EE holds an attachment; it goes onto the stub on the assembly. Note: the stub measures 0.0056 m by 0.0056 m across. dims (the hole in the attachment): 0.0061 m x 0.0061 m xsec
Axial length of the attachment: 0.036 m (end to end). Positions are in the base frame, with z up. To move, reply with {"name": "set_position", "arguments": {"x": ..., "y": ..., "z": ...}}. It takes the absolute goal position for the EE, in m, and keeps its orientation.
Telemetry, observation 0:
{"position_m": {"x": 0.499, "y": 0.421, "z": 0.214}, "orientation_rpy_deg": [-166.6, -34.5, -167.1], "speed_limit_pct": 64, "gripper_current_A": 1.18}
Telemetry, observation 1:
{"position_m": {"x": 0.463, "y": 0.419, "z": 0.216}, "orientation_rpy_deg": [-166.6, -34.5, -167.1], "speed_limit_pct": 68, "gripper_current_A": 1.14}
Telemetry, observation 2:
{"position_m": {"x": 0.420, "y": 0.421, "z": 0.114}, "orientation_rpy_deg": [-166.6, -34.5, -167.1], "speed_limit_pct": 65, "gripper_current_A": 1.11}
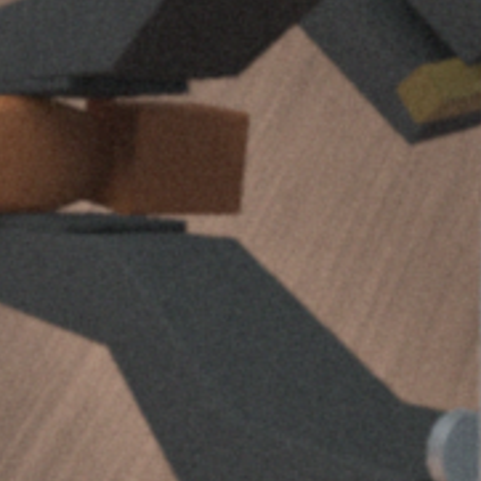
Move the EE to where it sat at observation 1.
{"name": "set_position", "arguments": {"x": 0.463, "y": 0.419, "z": 0.216}}

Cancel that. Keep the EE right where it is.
{"name": "set_position", "arguments": {"x": 0.420, "y": 0.421, "z": 0.114}}
